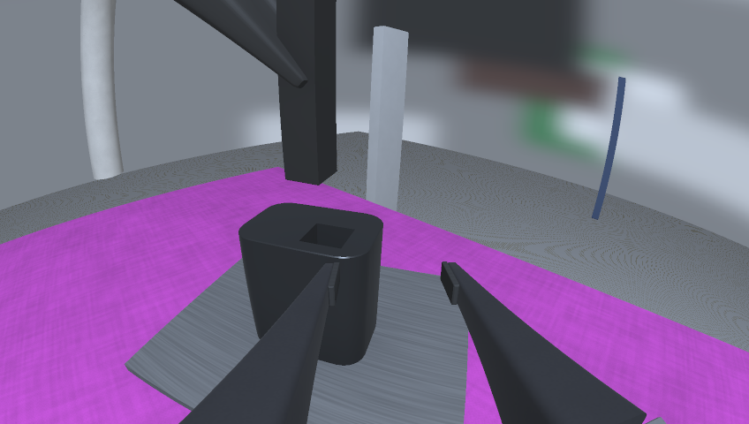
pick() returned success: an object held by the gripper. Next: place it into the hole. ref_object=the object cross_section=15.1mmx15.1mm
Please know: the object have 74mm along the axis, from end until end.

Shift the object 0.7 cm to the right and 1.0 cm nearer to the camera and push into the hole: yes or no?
No. That move goes the wrong way. Tilt the object's tail end 2° to the right and 6° further from the camera, pivoting on its tip. Roll it 6° anticlockwise, as seen from its tail end. Move the object 0.7 cm to the right and 1.0 cm further from the camera. Then push it straight in.

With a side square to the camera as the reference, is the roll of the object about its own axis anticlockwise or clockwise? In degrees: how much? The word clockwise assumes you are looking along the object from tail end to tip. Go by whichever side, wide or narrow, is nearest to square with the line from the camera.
Clockwise, 32°

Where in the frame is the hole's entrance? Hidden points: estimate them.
(327,235)

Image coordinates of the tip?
(311,175)

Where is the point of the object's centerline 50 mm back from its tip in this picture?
(307,45)

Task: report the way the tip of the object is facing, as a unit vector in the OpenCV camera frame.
[-0.02, 0.87, 0.49]

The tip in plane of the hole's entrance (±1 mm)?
No

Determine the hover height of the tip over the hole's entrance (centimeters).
3.2 cm
